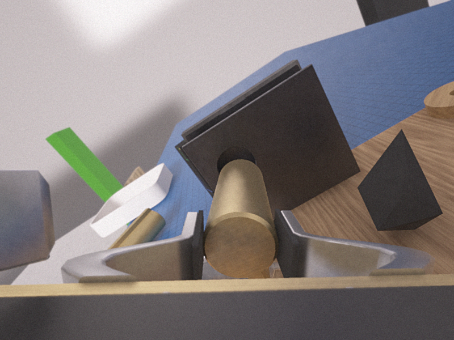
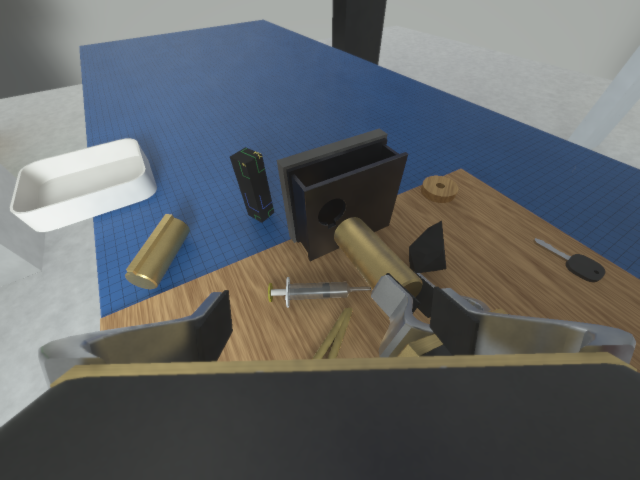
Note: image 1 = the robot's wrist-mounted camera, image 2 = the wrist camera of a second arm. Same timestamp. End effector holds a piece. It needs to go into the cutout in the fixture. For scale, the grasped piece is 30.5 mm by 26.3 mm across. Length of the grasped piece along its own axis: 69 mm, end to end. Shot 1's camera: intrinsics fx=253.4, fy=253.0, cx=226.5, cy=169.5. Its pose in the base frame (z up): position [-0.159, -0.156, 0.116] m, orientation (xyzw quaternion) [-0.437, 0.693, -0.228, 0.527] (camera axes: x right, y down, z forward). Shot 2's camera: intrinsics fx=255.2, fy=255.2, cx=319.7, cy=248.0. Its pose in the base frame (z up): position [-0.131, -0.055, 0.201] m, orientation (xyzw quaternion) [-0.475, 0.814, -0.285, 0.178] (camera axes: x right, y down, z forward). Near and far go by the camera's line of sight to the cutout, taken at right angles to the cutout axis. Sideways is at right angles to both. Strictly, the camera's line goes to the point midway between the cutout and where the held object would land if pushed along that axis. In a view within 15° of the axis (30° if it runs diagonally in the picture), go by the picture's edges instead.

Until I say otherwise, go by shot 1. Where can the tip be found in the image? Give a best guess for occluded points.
[240, 180]
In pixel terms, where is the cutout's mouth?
[236, 165]
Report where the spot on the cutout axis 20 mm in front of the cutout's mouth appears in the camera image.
[239, 177]
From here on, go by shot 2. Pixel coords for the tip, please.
[348, 230]
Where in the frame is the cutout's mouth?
[332, 212]
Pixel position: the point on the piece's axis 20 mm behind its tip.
[361, 246]
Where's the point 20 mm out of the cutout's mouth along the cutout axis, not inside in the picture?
[345, 227]
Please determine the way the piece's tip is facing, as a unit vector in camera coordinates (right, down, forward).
[-0.42, -0.61, 0.67]
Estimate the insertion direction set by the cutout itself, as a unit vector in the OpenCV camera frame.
[-0.49, -0.67, 0.56]
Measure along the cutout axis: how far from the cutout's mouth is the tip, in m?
0.0241 m
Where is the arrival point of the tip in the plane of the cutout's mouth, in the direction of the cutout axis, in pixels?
[332, 212]
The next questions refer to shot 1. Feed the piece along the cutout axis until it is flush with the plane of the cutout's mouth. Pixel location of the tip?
[236, 165]
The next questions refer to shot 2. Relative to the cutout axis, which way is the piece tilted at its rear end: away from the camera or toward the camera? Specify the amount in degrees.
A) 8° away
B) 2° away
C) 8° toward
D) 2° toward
C
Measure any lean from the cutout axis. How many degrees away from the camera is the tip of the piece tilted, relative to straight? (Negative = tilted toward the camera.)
8°
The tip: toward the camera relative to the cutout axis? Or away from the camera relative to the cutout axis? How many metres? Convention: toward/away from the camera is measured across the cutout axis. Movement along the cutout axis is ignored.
0.0001 m away
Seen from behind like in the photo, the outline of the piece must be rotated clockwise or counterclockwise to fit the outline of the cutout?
counterclockwise
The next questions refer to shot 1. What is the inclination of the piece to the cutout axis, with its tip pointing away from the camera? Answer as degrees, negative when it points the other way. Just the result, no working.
6
